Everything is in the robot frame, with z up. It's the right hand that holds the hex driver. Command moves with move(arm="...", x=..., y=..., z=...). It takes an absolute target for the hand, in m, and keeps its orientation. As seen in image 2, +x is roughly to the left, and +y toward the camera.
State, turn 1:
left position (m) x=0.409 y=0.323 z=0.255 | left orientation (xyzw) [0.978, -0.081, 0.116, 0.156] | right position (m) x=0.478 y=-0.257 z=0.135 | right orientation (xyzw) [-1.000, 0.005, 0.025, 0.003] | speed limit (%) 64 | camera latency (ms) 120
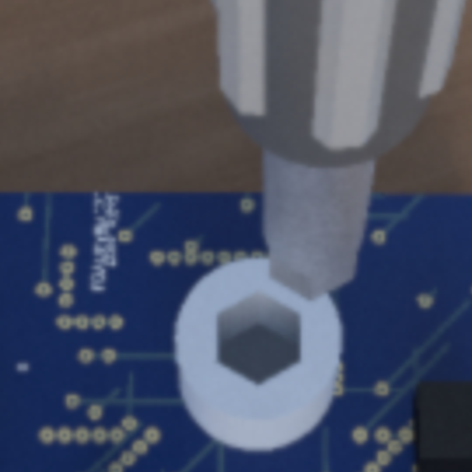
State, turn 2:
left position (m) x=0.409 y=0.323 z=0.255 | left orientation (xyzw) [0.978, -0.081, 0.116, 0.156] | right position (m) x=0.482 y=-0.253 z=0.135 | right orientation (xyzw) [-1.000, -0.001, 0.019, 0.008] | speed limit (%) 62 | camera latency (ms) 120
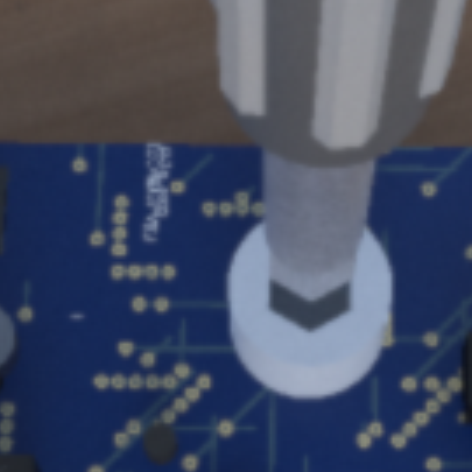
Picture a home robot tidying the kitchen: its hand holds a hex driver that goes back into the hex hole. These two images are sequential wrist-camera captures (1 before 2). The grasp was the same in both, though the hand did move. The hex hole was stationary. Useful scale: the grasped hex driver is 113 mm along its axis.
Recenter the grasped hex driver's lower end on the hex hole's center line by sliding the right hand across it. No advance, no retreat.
move(arm="right", x=0.482, y=-0.252, z=0.135)
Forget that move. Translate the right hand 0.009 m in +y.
move(arm="right", x=0.482, y=-0.244, z=0.135)
